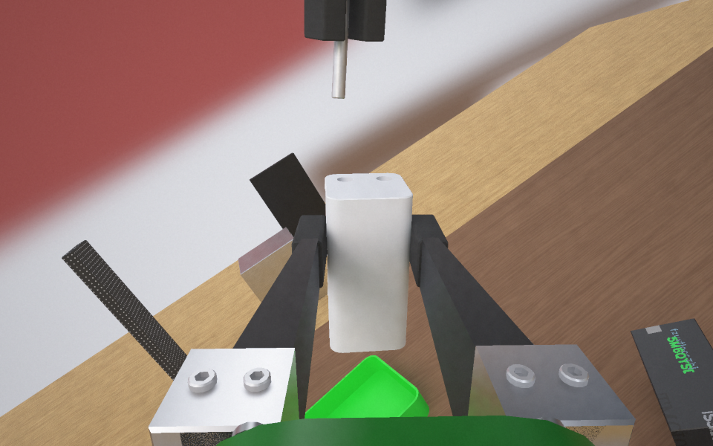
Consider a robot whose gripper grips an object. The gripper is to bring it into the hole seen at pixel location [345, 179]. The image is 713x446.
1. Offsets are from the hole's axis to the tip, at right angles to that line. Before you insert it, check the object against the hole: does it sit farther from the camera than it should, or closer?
Farther
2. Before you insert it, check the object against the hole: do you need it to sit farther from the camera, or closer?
Closer
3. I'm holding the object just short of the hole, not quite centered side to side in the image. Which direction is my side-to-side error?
Leftward.
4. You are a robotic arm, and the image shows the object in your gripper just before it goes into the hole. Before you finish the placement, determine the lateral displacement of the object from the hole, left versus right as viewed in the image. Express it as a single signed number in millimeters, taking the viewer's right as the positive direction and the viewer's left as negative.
-2.2 mm
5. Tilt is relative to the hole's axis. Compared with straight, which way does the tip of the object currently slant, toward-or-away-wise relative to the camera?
Toward the camera
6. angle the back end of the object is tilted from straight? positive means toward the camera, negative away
-7.8°
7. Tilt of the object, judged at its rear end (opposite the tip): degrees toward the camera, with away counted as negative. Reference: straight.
-7.8°
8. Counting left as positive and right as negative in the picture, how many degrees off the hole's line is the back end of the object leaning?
-3.6°
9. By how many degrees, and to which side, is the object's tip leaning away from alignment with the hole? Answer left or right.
3.6 degrees, left
